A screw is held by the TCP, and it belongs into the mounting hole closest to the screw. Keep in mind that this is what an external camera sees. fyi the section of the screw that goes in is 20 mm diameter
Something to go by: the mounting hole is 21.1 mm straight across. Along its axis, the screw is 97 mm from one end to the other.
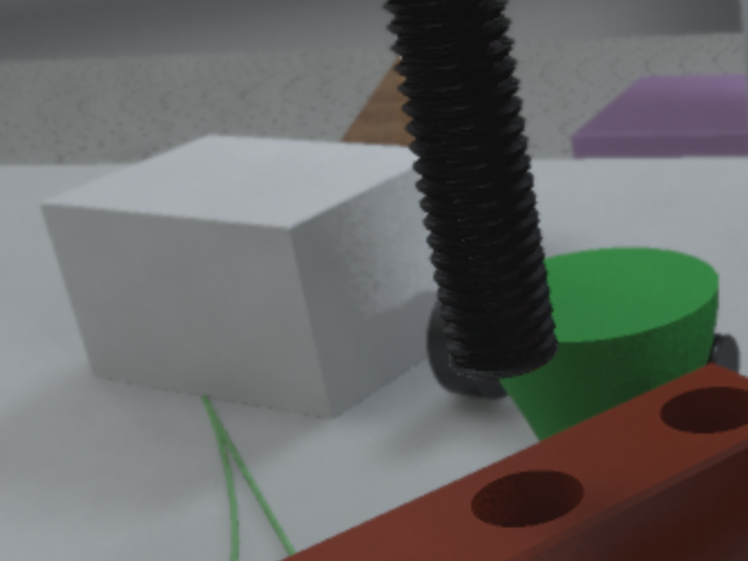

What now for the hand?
It's lined up and straight, so slide it straight in.
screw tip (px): (504, 357)
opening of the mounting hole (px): (527, 497)
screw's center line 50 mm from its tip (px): (457, 71)
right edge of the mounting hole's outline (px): (583, 488)
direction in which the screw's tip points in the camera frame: [0.10, 0.88, 0.46]
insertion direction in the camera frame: [0.10, 0.88, 0.46]
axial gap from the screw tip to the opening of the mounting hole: 29 mm
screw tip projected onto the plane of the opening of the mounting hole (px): (527, 497)
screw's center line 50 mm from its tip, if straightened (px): (457, 71)
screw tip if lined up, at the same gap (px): (504, 357)
